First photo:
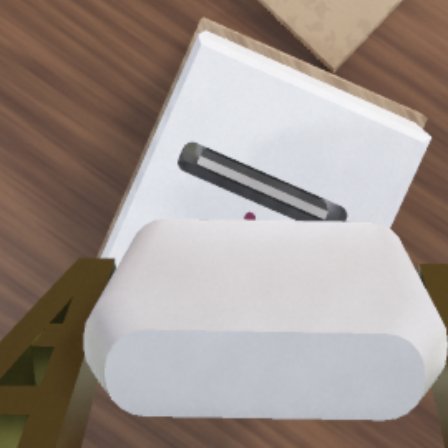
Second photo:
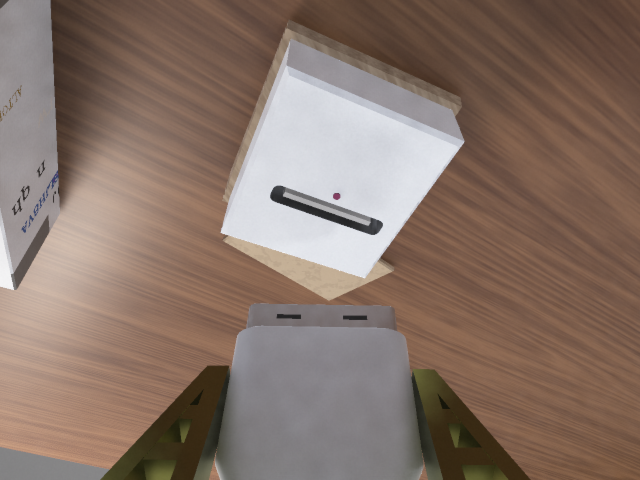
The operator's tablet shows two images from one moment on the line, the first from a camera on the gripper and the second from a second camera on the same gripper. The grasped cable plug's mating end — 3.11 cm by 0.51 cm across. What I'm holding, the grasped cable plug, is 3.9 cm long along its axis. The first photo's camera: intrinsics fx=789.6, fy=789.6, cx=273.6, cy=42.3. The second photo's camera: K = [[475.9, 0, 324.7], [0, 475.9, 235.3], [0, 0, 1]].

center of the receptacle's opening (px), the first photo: [262, 188]
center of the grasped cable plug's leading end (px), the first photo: [267, 238]
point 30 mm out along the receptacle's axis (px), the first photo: [260, 241]
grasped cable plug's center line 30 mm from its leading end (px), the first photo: [265, 333]
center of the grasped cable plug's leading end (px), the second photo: [322, 311]
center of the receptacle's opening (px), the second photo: [327, 211]
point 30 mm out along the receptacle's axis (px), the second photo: [327, 298]
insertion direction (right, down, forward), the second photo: [0.01, -0.67, 0.74]
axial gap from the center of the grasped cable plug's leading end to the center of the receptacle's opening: 32.7 mm
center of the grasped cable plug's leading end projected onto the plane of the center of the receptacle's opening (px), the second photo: [323, 215]
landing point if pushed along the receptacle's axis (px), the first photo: [268, 181]
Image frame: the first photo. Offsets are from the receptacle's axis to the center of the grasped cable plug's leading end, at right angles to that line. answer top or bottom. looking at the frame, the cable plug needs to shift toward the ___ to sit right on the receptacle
bottom
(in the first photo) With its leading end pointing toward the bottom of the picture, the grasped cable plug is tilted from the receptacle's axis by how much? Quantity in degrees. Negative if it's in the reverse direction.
0
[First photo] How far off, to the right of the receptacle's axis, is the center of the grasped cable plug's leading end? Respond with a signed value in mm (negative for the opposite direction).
1.1
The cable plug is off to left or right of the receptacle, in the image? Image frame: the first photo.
Right
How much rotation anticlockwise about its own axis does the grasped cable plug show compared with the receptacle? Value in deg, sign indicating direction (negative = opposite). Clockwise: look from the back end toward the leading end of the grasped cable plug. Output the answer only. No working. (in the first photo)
23
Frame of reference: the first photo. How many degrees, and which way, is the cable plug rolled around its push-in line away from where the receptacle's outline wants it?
23° counterclockwise.
